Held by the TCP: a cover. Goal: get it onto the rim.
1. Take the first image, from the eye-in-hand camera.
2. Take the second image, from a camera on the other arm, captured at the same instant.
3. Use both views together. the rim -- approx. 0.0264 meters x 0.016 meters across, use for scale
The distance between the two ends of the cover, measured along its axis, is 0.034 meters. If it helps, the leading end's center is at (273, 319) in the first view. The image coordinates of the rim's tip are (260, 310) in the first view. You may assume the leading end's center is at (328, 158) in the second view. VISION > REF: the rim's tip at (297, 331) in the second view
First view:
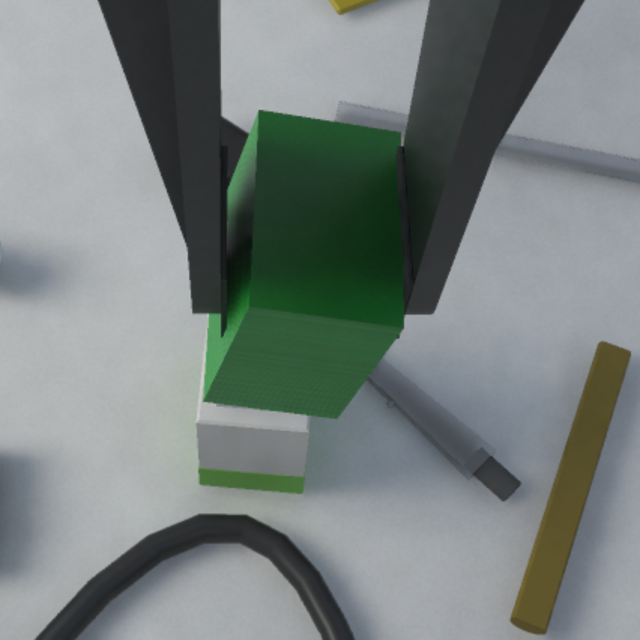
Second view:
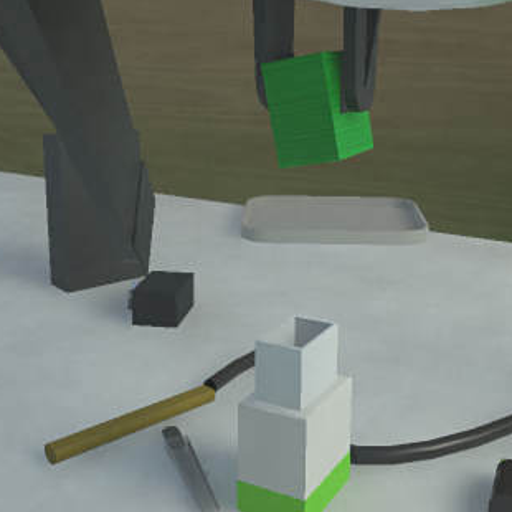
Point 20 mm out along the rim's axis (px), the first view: (261, 262)
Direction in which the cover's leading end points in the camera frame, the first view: [-0.18, 0.48, 0.86]
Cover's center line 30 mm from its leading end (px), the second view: (313, 68)
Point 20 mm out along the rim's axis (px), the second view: (298, 271)
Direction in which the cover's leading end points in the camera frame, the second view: [0.17, 0.98, 0.13]
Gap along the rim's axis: 51 mm
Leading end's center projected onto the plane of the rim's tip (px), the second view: (324, 304)
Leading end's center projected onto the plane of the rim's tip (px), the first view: (267, 439)
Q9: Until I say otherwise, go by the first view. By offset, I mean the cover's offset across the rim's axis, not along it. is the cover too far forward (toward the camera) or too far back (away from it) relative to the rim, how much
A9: too far forward, 28 mm
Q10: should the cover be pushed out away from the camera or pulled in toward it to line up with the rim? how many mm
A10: pushed out away from the camera, 28 mm
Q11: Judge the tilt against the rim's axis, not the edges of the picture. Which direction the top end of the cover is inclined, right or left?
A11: It is inclined to the right.
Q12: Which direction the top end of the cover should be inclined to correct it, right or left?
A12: It should be inclined to the left.
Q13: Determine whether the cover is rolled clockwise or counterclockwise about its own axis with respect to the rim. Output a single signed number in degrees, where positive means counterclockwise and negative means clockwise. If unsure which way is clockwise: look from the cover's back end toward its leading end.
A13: 2
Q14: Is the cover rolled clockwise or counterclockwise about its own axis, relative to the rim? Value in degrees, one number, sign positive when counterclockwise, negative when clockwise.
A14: 2
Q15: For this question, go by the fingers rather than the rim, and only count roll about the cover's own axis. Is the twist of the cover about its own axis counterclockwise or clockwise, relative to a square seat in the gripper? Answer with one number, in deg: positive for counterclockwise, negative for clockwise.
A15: -3
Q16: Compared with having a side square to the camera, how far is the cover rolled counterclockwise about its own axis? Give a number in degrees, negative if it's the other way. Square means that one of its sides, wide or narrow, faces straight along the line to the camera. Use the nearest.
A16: 23
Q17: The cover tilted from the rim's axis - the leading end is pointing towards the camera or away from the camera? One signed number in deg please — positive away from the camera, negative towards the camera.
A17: 0
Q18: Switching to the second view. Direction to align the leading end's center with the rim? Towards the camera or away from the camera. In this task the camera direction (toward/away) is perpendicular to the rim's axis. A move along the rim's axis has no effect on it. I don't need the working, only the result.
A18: Towards
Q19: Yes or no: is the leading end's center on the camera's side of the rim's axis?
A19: No
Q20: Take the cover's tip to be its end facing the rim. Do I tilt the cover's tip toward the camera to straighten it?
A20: No.
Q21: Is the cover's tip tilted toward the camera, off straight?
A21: Yes.
